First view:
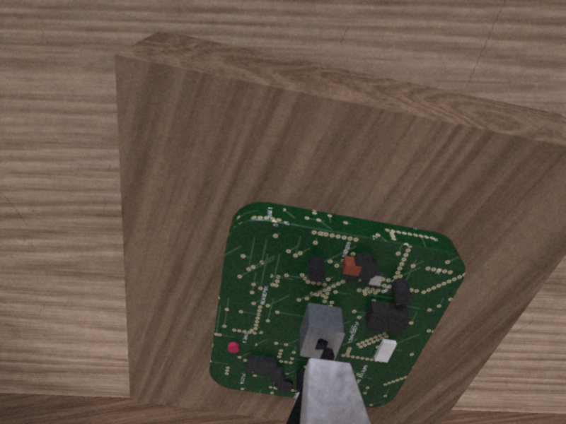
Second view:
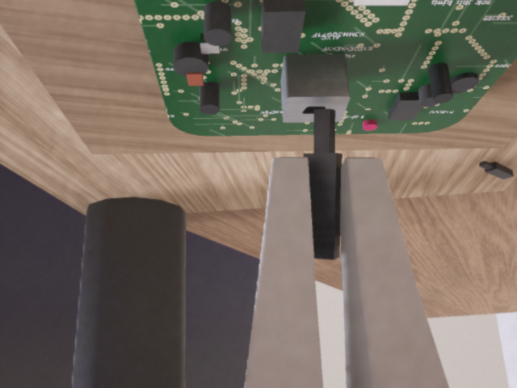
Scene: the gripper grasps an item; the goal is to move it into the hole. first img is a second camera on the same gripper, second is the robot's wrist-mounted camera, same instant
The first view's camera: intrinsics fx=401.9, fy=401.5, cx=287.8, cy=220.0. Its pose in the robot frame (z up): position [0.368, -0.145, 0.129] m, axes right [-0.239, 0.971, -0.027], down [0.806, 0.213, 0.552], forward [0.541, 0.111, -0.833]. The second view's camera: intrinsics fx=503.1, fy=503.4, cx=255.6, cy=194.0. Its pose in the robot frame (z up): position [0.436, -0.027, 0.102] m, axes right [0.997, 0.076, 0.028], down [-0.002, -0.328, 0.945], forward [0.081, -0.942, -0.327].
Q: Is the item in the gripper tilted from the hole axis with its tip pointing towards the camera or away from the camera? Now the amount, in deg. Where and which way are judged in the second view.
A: 20 degrees towards
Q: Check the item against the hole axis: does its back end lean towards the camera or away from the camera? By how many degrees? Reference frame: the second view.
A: 20 degrees away
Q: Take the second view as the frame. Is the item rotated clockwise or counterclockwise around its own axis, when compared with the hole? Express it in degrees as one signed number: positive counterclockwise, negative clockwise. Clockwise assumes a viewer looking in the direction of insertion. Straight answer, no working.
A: 27
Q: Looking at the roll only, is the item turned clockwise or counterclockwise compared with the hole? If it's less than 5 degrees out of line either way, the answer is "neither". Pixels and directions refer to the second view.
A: counterclockwise
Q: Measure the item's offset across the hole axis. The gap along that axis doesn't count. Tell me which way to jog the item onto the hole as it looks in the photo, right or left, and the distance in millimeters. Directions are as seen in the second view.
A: Left, 1.6 millimeters
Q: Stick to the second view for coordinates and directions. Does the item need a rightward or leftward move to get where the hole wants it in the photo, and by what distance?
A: Leftward, 1.6 mm
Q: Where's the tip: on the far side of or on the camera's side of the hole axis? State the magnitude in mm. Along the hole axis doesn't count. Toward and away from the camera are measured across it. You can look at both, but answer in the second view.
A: 2.3 mm to the camera's side
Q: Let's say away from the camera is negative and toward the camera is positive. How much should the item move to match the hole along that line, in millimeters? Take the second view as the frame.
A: -2.3 mm
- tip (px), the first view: (330, 352)
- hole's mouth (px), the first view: (321, 344)
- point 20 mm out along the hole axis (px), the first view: (325, 411)
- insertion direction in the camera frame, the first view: [0.03, -0.55, 0.83]
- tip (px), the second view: (323, 109)
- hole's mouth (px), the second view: (315, 110)
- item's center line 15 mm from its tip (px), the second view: (322, 186)
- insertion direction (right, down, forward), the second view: [-0.03, -0.94, 0.33]
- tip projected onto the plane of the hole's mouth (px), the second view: (322, 103)
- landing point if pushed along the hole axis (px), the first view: (329, 348)
